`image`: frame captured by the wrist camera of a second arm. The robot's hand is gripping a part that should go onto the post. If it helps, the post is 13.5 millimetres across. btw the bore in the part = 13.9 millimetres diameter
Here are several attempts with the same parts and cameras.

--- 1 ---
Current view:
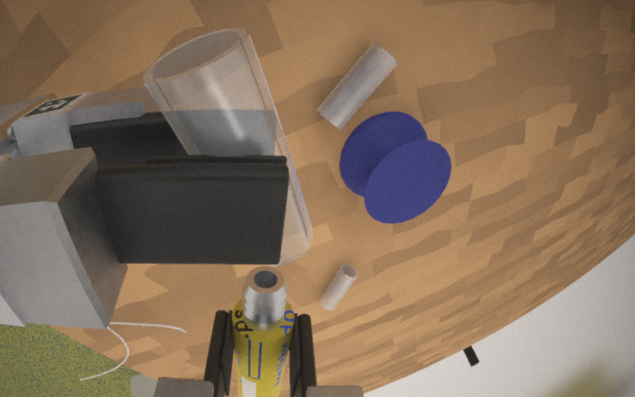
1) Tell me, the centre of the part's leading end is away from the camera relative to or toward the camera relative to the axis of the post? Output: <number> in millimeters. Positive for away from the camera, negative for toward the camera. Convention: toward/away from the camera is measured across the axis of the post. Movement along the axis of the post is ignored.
0
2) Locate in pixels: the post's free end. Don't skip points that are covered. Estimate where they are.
(265, 279)
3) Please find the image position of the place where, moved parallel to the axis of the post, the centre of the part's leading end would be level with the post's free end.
(275, 279)

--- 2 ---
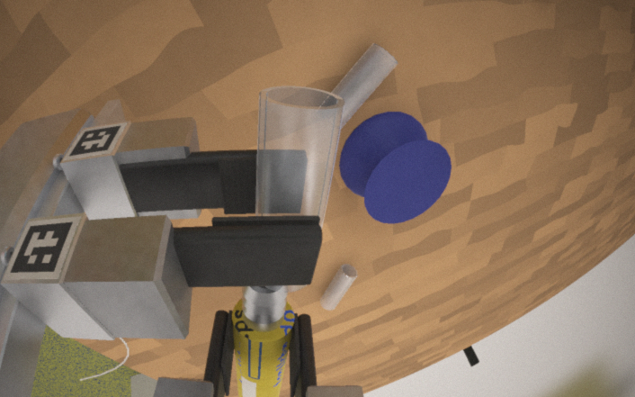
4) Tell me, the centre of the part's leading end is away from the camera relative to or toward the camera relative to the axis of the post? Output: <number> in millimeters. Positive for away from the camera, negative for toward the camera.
3
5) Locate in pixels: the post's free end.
(265, 279)
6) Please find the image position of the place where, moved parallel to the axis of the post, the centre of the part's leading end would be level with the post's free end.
(283, 272)

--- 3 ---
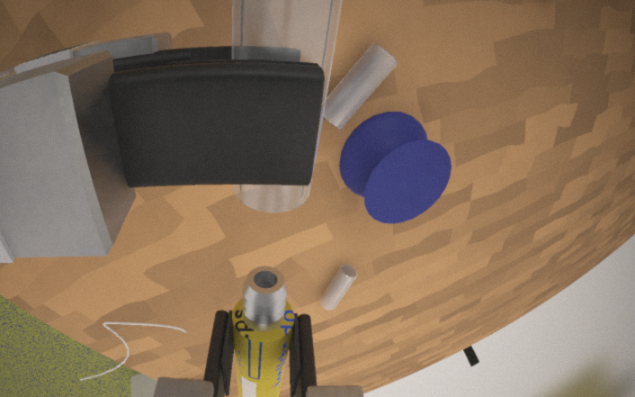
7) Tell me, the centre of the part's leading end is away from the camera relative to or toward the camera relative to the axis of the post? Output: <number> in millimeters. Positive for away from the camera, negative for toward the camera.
0
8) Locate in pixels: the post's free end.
(265, 279)
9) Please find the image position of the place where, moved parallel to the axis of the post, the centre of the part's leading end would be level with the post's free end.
(265, 279)

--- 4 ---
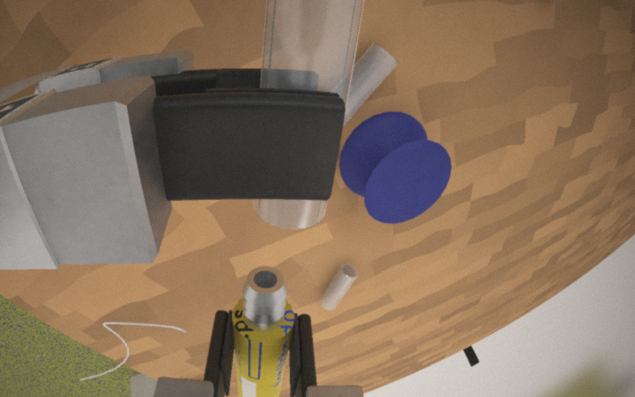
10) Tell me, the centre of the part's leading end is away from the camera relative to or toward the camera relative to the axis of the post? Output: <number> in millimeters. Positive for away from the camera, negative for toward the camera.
1
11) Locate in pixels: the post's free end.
(265, 279)
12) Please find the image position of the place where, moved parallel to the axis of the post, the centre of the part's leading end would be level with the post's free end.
(281, 278)

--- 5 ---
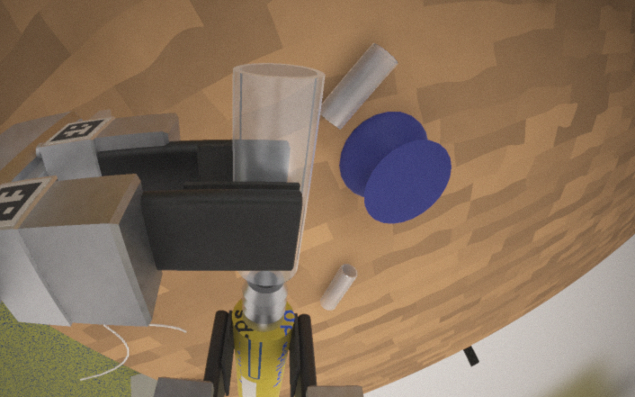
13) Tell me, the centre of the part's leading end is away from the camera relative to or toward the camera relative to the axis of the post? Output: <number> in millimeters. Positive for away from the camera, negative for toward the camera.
0
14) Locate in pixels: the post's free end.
(265, 279)
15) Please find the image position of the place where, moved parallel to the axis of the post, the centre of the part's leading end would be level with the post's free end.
(265, 279)

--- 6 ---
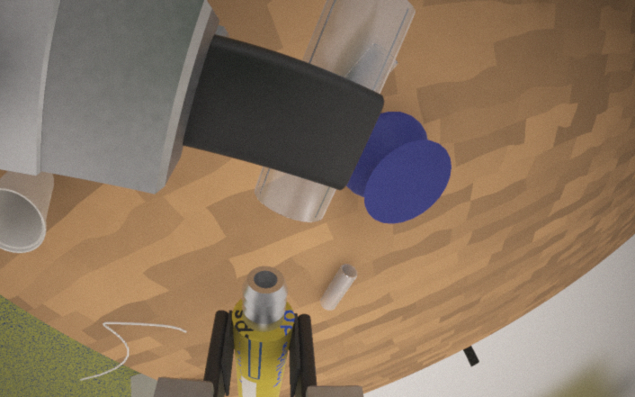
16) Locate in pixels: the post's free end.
(265, 279)
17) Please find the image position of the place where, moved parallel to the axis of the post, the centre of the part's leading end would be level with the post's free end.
(280, 280)

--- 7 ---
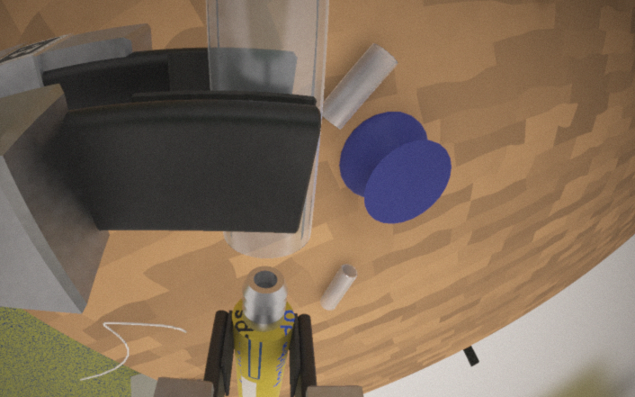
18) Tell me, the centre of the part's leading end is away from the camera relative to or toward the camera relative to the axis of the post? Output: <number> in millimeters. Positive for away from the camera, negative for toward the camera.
-13
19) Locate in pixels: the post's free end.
(265, 279)
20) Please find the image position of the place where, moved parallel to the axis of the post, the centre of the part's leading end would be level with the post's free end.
(262, 316)

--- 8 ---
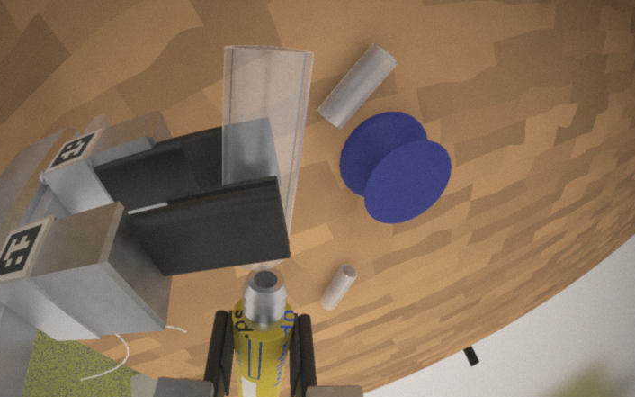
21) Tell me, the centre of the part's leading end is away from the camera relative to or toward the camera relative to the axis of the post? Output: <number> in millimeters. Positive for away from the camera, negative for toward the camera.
1
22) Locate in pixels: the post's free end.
(265, 279)
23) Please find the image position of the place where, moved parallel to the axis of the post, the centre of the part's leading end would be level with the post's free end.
(254, 275)
